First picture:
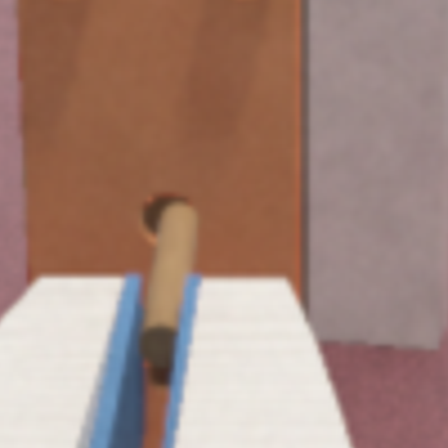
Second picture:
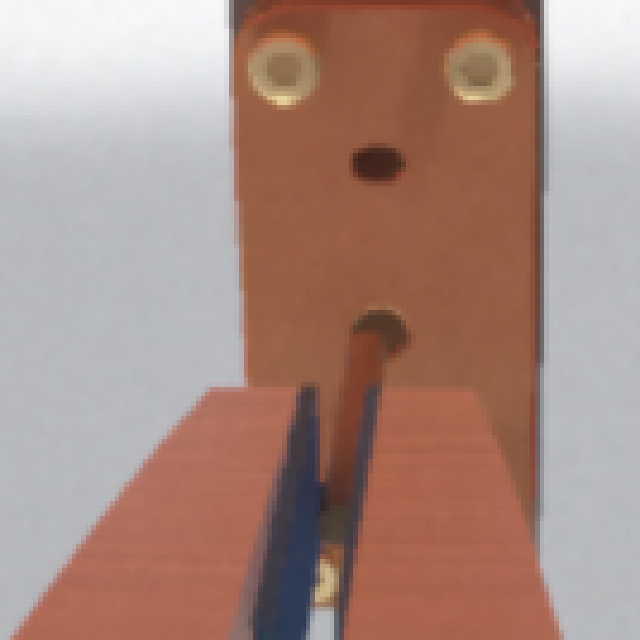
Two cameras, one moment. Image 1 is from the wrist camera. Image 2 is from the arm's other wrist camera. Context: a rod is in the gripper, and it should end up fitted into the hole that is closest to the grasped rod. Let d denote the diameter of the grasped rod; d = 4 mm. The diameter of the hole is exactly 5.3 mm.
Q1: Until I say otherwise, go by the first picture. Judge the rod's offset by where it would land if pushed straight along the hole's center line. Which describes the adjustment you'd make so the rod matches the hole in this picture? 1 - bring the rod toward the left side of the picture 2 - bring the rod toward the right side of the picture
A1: 1

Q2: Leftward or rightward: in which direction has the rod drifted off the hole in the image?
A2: Rightward

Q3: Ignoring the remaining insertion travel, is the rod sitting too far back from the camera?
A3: No.

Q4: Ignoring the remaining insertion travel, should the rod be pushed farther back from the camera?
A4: Yes.

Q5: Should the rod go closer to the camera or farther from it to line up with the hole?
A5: Farther
